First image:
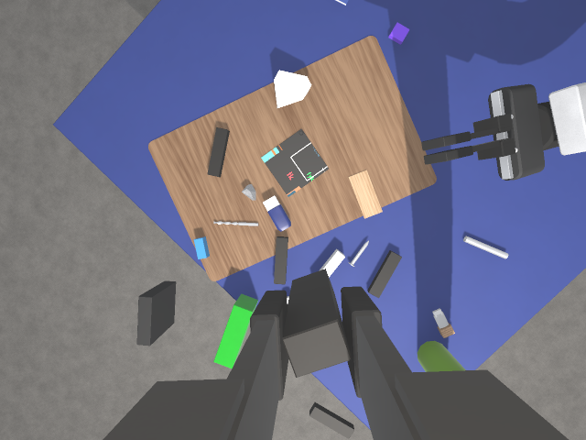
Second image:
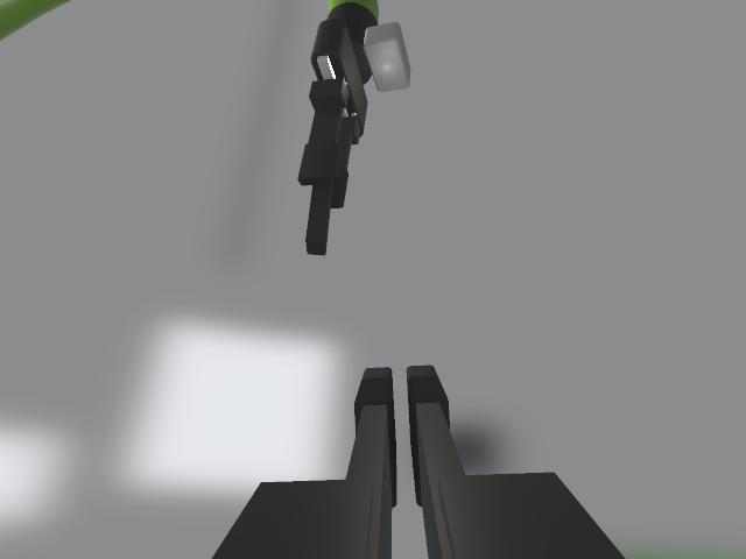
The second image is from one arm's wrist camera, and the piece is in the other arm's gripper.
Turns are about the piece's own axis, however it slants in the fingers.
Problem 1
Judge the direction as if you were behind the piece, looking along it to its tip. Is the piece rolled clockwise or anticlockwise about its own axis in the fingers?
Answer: Anticlockwise
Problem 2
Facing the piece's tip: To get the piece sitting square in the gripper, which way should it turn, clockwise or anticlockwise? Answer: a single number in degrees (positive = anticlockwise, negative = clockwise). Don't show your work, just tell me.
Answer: 16
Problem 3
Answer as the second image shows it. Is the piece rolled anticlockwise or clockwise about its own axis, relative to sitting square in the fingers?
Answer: Clockwise
